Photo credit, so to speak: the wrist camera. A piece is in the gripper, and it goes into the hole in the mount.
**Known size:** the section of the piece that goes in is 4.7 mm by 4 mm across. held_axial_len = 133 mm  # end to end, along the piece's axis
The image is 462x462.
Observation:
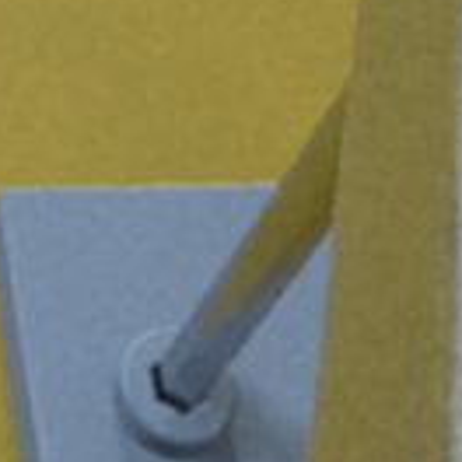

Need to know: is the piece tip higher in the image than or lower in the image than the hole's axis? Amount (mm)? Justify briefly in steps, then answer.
Leading end at (184, 376), hole at (180, 384)
Gap along the axis ≈ 1.7 mm
Pushed straight in, it lands at (179, 382)
Its miss has a component of 1.4 px toward the top of the picture
Scale that way ≈ 12.02 px/mm
Offset = 1.4 / 12.02 = 0.1 mm
=> 0.1 mm higher
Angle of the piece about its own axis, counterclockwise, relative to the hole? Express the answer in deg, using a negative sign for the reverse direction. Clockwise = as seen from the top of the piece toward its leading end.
0
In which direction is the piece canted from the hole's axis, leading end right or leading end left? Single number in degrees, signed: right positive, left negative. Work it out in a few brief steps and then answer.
Leading end at (184, 376)
30 mm back along its center line: (279, 242)
If it were straight, that would be at (280, 242)
The difference has a component of 0.8 px left
At about 13.3 px/mm, that's 0.8 / 13.3 = 0.1 mm
Its top leans asin(0.1 / 30) = 0° that way
=> 0
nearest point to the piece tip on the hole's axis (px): (184, 377)
